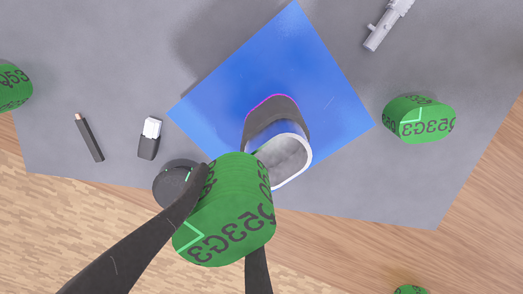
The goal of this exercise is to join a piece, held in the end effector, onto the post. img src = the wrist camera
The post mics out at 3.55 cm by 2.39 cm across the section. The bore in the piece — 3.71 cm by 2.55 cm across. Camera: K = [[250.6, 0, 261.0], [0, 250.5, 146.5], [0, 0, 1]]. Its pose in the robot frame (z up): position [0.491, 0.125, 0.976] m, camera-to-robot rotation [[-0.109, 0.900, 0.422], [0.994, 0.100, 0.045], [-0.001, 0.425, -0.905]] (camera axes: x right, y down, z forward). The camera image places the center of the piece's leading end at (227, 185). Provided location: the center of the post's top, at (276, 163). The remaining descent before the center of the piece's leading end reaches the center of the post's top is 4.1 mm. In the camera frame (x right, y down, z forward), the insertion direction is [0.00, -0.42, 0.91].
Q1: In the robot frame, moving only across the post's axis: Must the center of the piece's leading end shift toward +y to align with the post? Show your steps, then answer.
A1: Move to the right ≈ 23.0 mm, along [-0.04, 1.00, 0.00]
Move away from the viewer ≈ -11.6 mm, along [1.00, 0.04, 0.00]
y: 23.0 × 1.0 + -11.6 × 0.04 = 22.5 mm
Answer: yes
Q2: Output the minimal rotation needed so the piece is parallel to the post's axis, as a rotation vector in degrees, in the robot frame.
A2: [4, -4, 0]
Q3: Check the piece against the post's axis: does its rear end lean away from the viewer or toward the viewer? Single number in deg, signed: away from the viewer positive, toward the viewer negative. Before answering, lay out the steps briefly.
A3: Leading end at (227, 185)
30 mm back along its center line: (224, 234)
If it were straight, that would be at (218, 229)
The difference has a component of 4.2 px away from the viewer
At about 2.0 px/mm, that's 4.2 / 2.0 = 2.1 mm
Its rear end leans asin(2.1 / 30) = 4° that way, so its leading end points toward the viewer
Answer: 4
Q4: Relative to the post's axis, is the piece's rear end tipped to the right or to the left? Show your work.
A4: Leading end at (227, 185)
30 mm back along its center line: (224, 234)
If it were straight, that would be at (218, 229)
The difference has a component of 5.9 px to the right
At about 2.64 px/mm, that's 5.9 / 2.64 = 2.2 mm
Its rear end leans asin(2.2 / 30) = 4° that way, so its leading end points to the left
Answer: right
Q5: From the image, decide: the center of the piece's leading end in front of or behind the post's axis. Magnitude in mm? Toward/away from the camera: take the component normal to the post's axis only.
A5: behind, 11.6 mm
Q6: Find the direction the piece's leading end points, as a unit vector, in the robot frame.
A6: [-0.07, -0.08, -0.99]
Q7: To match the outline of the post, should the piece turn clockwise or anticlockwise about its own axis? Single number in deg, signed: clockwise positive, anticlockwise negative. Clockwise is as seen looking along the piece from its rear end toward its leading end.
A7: 0
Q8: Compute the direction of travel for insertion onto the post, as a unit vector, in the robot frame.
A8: [0.00, 0.00, -1.00]
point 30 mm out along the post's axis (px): (280, 201)
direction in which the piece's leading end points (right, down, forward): [-0.07, -0.49, 0.87]
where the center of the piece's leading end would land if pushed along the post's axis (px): (228, 180)
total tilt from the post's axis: 6°
